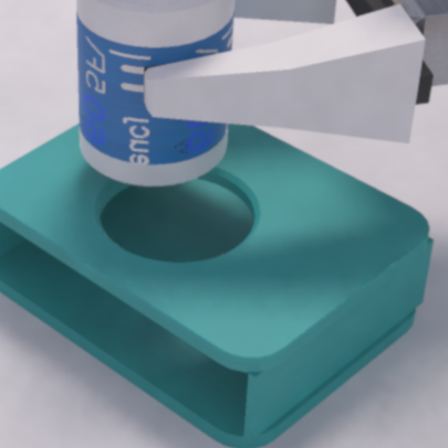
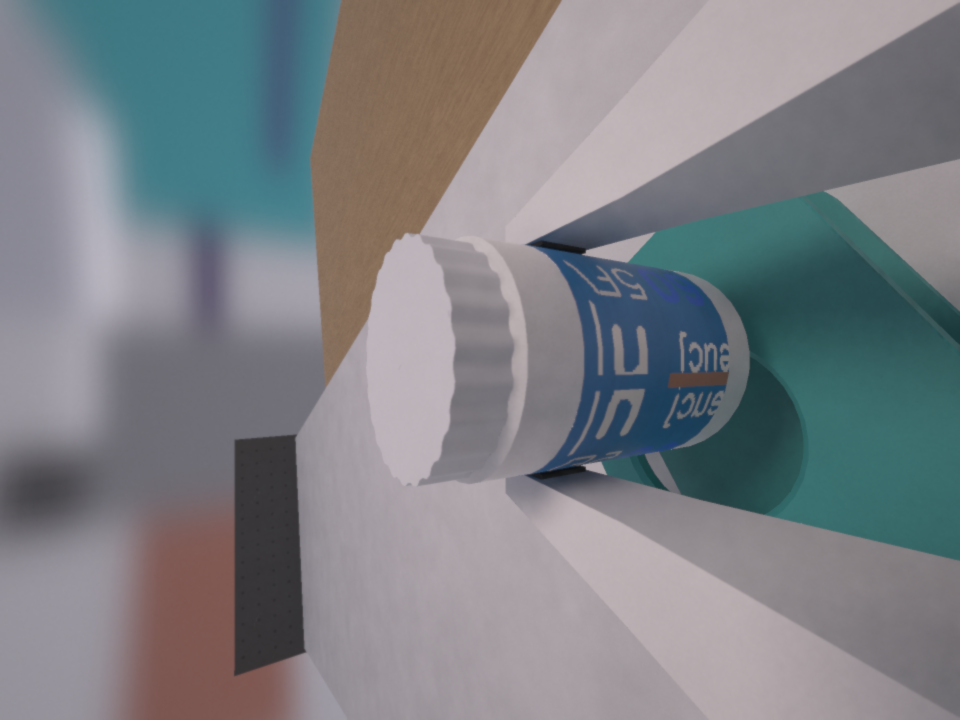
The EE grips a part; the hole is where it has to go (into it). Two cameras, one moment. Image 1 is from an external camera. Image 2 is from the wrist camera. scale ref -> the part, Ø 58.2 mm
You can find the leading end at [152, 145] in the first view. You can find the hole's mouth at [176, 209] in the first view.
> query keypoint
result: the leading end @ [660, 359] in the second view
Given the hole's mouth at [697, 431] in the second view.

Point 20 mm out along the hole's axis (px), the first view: [178, 168]
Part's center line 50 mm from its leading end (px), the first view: [154, 37]
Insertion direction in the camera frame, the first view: [0.04, 0.77, 0.63]
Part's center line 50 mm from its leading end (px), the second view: [544, 359]
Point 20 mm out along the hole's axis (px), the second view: [660, 436]
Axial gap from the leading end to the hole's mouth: 14 mm
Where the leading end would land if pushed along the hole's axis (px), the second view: [686, 359]
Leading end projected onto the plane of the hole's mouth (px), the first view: [152, 173]
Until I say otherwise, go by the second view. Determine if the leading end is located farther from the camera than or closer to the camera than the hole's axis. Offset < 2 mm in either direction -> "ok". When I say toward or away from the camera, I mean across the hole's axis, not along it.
ok
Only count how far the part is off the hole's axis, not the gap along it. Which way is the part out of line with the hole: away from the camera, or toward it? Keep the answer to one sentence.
It is out of line away from the camera.
